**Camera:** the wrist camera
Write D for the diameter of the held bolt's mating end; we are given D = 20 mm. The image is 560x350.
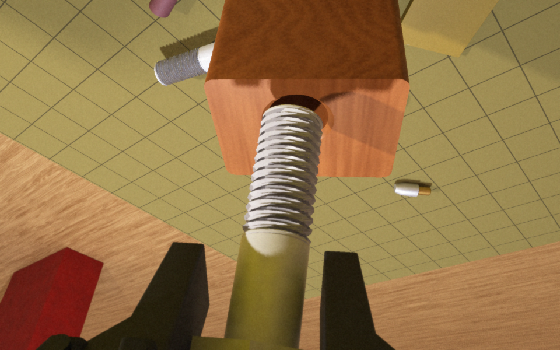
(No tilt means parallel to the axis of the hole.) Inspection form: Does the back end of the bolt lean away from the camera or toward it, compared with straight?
The back end leans 11.1° away from the camera.
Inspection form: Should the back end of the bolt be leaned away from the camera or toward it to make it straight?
The back end should be leaned 11.1° toward the camera.
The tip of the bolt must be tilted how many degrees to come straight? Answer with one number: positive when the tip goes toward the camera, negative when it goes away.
-11.1°
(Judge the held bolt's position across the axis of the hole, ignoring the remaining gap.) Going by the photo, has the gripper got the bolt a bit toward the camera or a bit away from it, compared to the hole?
A bit toward the camera, 12.0 mm.
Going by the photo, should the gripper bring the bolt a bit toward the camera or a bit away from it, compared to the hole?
A bit away from the camera, 12.0 mm.
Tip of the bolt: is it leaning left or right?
Right.
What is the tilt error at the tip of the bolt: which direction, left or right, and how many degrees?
Right, 3.2°
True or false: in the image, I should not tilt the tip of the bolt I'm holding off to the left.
False
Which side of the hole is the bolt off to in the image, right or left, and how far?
Left, 1.7 mm
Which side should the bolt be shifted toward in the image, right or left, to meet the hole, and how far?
Right, 1.7 mm
